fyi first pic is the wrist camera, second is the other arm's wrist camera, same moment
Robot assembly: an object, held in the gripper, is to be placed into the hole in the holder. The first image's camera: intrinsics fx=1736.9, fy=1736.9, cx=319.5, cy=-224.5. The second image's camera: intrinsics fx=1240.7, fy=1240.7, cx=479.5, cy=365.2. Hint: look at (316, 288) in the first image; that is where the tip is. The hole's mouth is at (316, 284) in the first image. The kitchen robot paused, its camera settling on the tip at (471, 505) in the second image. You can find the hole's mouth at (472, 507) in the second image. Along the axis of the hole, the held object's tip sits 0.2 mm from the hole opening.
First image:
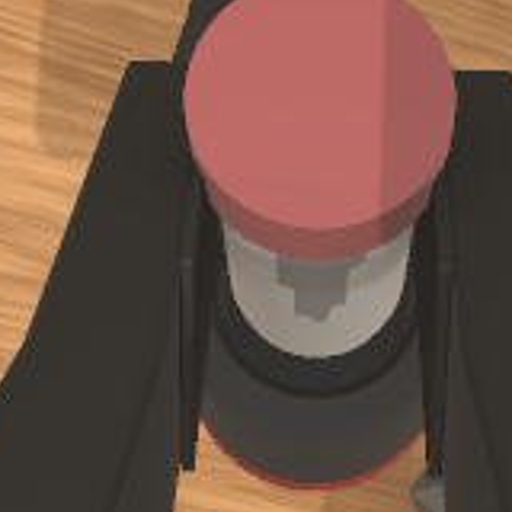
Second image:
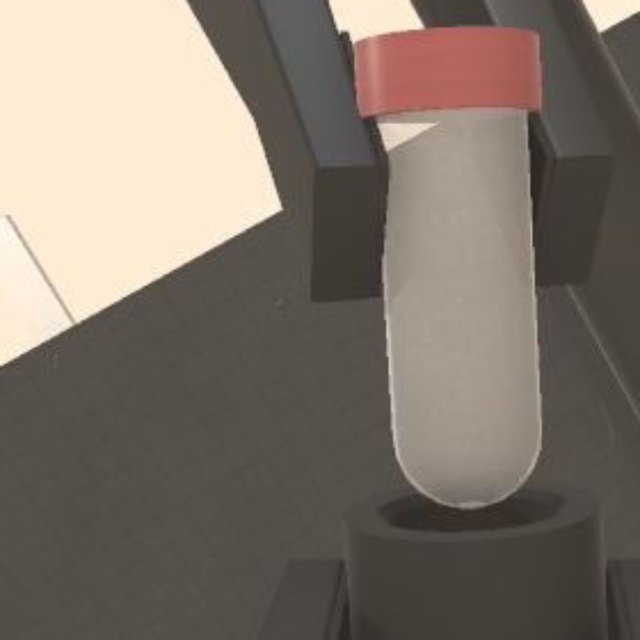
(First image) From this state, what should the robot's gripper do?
It's lined up and straight, so guide it straight in.
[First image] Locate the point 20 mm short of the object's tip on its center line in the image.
(318, 209)
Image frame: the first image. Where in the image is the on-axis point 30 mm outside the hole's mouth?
(319, 159)
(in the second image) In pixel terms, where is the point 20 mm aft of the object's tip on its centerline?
(459, 288)
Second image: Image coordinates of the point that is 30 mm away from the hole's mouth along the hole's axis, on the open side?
(453, 178)
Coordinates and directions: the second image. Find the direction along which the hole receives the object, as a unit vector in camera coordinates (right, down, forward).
[0.05, 0.99, 0.12]
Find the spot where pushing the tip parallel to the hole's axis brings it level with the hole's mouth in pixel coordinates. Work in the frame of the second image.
(471, 506)
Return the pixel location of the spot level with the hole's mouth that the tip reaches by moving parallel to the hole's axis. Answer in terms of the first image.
(316, 288)
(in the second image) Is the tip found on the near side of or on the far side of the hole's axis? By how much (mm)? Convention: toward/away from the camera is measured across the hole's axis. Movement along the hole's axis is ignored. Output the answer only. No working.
far side, 0.3 mm
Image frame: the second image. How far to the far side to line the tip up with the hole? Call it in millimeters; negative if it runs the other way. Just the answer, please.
-0.3
